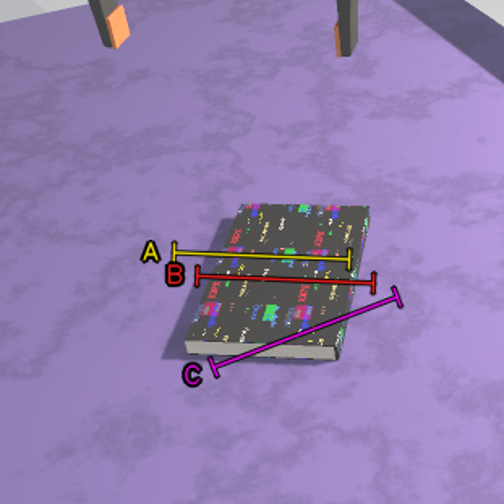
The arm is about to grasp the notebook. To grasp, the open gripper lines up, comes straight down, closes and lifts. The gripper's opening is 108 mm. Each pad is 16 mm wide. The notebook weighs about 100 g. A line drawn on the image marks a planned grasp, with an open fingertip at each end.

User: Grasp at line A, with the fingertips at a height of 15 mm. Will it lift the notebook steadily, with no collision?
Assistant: No.
